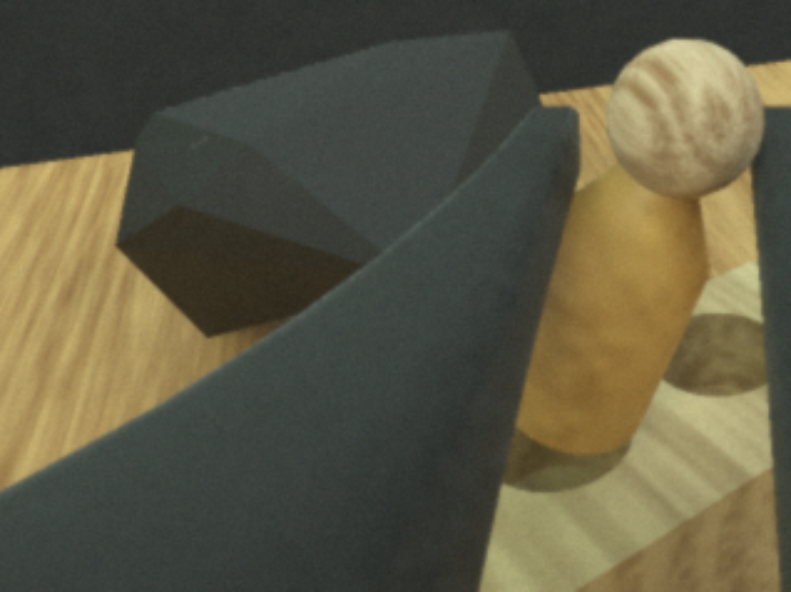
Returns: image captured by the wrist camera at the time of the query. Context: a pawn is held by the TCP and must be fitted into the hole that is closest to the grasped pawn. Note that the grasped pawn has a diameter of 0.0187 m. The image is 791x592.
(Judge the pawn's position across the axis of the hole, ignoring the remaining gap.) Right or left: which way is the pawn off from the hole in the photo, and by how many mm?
Right, 2 mm

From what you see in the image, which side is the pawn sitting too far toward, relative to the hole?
The right

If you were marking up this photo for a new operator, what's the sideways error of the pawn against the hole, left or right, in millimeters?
Right, 2 mm

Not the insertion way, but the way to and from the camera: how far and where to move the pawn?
4 mm farther from the camera

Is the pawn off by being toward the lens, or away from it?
Toward the lens, 4 mm.

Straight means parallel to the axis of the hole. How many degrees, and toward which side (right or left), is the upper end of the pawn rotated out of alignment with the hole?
20° to the right

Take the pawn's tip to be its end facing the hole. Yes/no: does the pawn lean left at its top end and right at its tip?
no

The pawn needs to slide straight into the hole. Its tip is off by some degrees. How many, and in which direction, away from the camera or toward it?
8 degrees, away from the camera.

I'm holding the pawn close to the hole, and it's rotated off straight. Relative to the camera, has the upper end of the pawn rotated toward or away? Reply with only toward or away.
toward

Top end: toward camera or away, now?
toward
